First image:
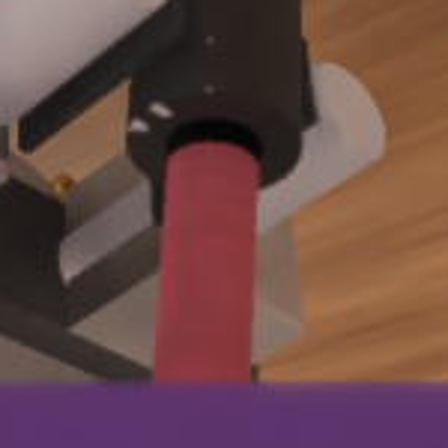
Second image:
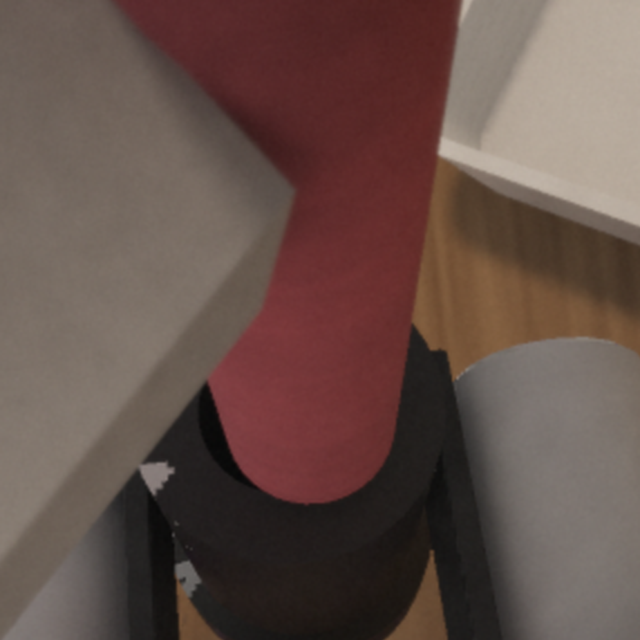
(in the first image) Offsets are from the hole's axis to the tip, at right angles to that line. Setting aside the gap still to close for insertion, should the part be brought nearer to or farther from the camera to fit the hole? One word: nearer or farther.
nearer

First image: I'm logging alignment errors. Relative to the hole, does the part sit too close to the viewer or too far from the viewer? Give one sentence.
It sits too far from the viewer.

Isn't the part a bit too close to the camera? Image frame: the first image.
No
